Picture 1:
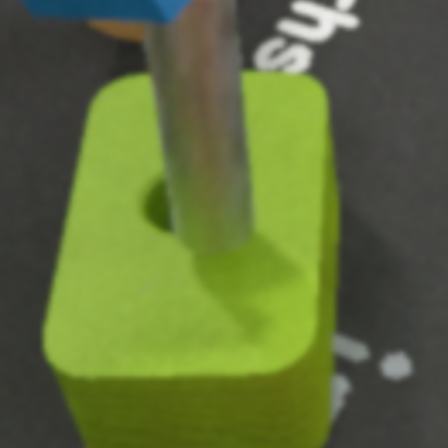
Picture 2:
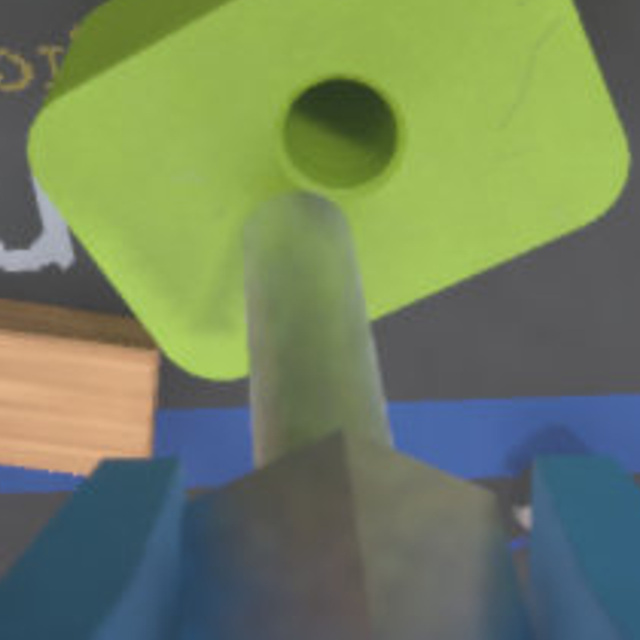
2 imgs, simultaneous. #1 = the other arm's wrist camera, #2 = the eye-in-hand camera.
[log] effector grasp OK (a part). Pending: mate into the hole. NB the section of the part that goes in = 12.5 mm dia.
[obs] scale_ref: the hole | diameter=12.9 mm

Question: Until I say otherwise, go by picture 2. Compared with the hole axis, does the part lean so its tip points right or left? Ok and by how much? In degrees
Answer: Left, 6°
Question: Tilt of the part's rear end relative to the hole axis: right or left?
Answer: Right
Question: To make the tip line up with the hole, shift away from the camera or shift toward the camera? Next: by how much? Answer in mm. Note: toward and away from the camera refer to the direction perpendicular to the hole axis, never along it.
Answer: Toward, 10 mm
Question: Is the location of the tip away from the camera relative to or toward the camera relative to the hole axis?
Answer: Away
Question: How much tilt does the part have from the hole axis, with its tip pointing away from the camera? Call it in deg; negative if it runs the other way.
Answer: 0
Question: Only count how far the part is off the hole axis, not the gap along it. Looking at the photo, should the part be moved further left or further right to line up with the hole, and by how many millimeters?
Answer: Further right, 4 mm
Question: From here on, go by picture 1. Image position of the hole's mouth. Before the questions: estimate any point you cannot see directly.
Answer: [183, 198]
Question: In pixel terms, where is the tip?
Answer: [215, 230]
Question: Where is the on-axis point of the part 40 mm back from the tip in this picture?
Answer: [190, 28]
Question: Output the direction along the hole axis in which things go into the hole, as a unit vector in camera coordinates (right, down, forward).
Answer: [0.04, 0.67, 0.74]
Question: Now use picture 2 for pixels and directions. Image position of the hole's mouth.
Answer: [340, 139]
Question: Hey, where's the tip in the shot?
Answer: [296, 235]
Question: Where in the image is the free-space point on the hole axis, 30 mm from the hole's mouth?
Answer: [337, 281]
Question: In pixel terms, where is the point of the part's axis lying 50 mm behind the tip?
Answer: [333, 533]
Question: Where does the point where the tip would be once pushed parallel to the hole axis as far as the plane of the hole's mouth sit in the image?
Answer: [297, 221]
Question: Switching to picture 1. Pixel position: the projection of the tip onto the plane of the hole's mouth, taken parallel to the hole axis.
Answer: [218, 243]
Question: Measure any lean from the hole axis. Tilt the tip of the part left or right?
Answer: Right
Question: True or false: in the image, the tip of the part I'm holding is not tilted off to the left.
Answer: False
